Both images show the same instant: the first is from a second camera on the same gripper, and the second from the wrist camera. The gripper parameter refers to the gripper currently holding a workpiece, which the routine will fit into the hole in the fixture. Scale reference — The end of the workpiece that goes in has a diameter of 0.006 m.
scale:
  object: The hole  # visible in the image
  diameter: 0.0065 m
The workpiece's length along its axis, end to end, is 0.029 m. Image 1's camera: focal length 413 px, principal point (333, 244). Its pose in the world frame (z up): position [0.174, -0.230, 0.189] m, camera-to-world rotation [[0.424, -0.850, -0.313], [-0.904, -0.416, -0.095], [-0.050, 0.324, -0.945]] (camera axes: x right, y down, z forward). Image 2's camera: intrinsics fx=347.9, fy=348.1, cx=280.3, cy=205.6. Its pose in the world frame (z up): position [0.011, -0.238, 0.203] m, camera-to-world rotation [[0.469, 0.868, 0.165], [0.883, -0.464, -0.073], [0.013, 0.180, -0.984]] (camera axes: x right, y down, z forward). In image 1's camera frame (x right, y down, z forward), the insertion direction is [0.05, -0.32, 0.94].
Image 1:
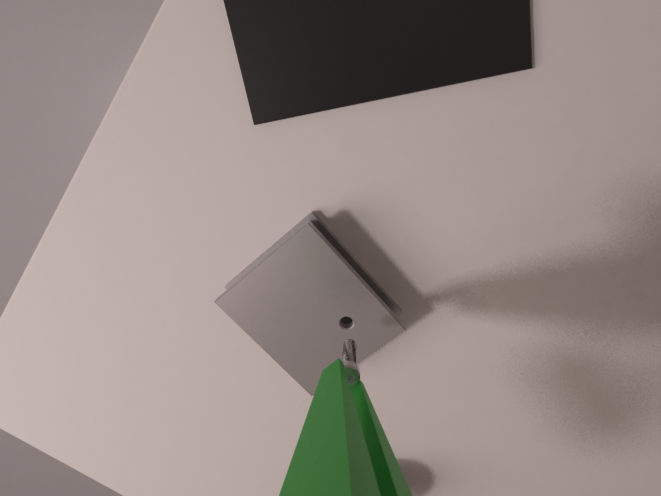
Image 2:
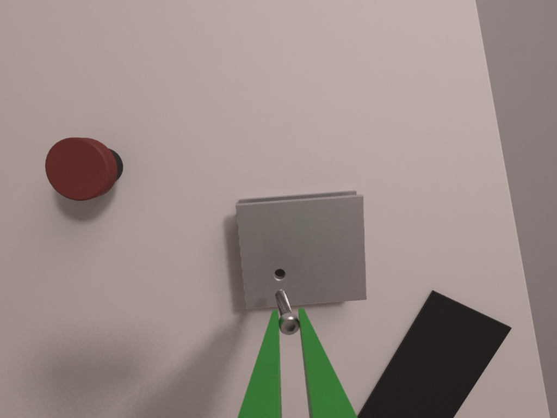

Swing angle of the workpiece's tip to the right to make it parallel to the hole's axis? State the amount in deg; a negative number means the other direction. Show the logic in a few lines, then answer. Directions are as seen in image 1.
Tip at (349, 344)
20 mm back along its center line: (348, 365)
If it were straight, that would be at (349, 372)
The difference has a component of 0.9 px to the left
At about 2.51 px/mm, that's 0.9 / 2.51 = 0.4 mm
Its tail end leans asin(0.4 / 20) = 1° that way, so its tip points to the right
=> -1
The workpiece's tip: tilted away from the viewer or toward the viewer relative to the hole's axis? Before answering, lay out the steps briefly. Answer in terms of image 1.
If it were straight, the workpiece would be seen about 33° from end-on
It's seen about 24° from end-on
Its tail end leans 33 - 24 = 9° toward the viewer, so its tip points away from the viewer
=> Away
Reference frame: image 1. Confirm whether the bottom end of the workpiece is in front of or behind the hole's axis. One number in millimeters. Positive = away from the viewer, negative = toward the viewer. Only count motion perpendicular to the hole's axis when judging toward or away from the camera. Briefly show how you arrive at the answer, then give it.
Image 1: tip at (349, 344), hole at (346, 323)
Image 2: tip at (280, 294), hole at (279, 274)
Let g be the gap along the axis, d the offset away from image 1's camera, and s the offset to the right in image 1
s ≈ 1.9 mm
In image 1 it looks 9.4 mm out along the axis: 0.5 g + 0.87 d - 0.01 s = 9.4
In image 2 it looks 10.4 mm out along the axis: 0.37 g - 0.59 d + 0.72 s = 10.4
Solving: g = 21.7 mm, d = -1.7 mm
=> -1.7
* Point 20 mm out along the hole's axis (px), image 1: (345, 345)
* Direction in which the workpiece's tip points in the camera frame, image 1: [0.07, -0.18, 0.98]
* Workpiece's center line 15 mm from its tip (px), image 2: (285, 309)
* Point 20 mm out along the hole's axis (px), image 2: (280, 288)
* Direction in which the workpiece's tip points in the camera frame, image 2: [-0.14, -0.25, 0.96]
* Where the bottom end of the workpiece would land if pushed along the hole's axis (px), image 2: (280, 278)
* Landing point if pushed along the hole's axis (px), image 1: (350, 320)
